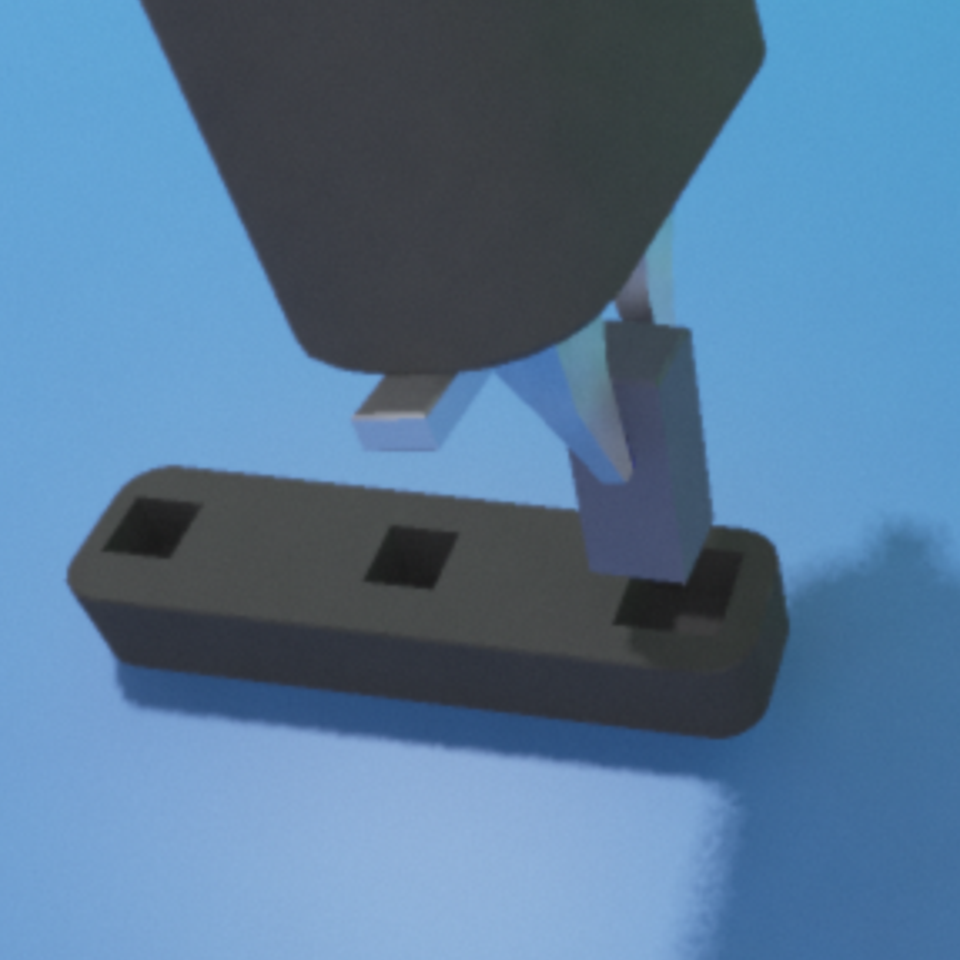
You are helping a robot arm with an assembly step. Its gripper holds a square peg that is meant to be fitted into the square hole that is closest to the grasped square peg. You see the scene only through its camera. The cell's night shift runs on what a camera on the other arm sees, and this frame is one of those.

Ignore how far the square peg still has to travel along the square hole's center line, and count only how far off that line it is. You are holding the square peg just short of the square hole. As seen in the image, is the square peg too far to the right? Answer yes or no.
No
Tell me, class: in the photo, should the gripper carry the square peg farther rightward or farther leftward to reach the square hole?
It should carry it farther rightward.
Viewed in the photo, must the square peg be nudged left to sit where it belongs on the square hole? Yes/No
No
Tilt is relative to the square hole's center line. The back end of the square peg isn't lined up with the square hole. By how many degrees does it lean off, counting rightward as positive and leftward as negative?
+4°
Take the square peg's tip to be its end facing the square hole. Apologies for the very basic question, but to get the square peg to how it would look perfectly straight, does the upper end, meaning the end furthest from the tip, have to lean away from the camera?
No
